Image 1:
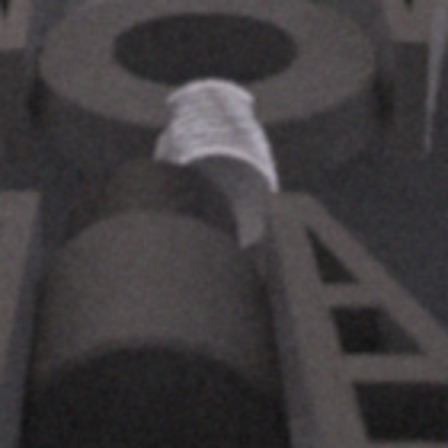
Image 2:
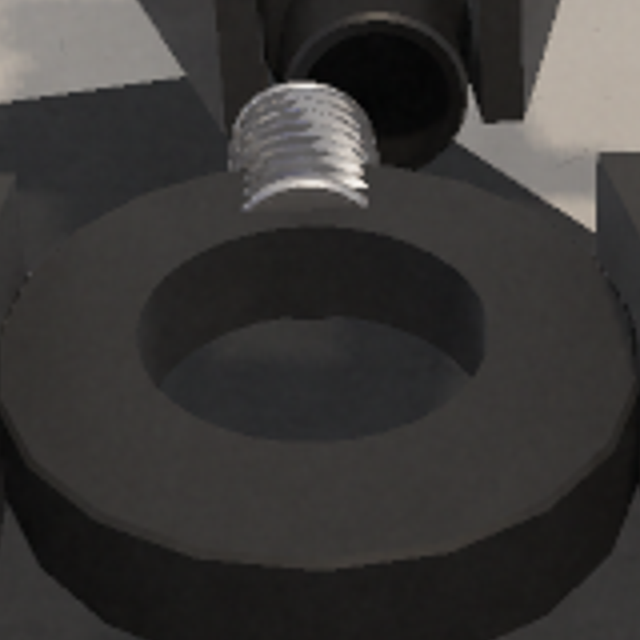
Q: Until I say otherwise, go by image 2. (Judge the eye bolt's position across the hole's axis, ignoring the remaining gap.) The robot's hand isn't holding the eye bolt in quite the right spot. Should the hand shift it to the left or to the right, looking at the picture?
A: It should shift it to the right.
